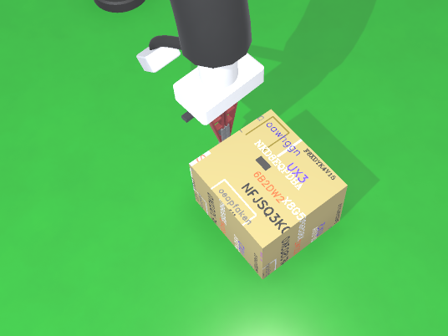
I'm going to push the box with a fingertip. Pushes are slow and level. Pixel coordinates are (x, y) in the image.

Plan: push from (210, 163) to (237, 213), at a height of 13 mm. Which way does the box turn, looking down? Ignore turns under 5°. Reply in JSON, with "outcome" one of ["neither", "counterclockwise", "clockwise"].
{"outcome": "counterclockwise"}
